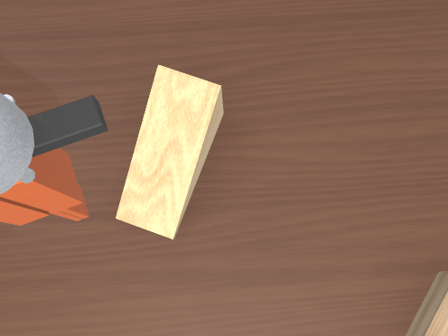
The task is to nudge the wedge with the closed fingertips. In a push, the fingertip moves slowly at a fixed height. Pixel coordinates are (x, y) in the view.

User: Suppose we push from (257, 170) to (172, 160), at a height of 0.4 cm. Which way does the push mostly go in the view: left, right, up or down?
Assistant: left

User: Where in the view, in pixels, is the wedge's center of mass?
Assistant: (176, 140)

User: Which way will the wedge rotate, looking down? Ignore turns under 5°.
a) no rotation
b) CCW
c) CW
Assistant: c
